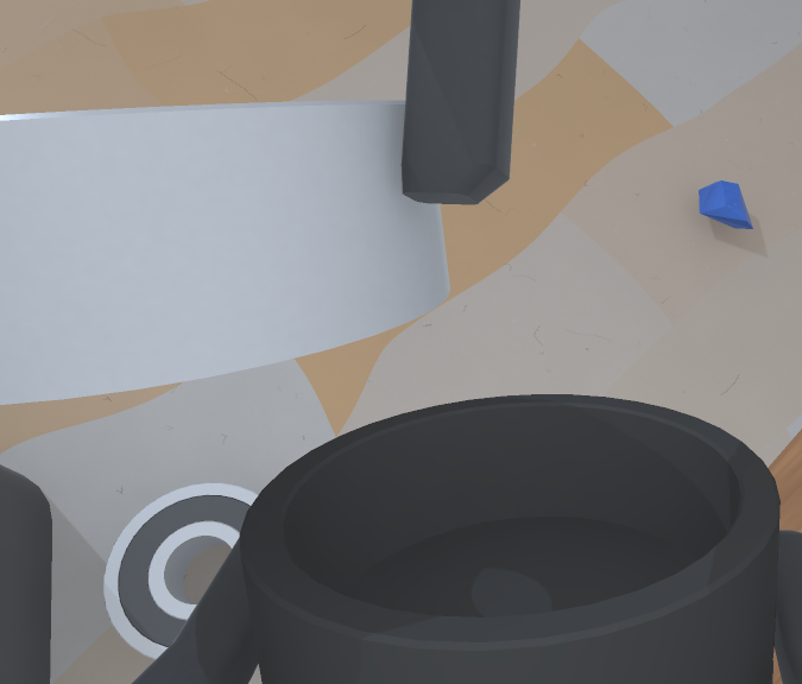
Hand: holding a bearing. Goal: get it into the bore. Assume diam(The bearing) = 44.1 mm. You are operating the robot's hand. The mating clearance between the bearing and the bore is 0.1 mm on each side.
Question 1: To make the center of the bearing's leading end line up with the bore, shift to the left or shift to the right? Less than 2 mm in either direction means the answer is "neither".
right

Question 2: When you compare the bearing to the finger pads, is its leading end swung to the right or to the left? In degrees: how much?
5 degrees right

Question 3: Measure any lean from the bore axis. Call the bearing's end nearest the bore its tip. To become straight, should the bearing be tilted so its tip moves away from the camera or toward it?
It should be tilted so its tip moves away from the camera.

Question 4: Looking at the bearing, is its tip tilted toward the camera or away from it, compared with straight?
toward

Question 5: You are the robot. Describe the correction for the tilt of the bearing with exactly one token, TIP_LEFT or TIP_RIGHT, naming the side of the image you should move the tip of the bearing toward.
TIP_LEFT

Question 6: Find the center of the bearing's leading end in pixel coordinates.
(185, 317)

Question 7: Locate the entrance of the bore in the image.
(518, 481)

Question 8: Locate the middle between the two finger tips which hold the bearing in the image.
(141, 189)

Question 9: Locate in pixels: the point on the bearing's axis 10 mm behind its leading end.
(160, 197)

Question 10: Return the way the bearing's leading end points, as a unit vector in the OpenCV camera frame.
[0.07, 0.96, 0.26]

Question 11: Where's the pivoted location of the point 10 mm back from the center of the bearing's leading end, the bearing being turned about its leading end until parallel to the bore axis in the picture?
(164, 197)

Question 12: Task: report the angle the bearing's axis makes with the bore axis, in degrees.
3
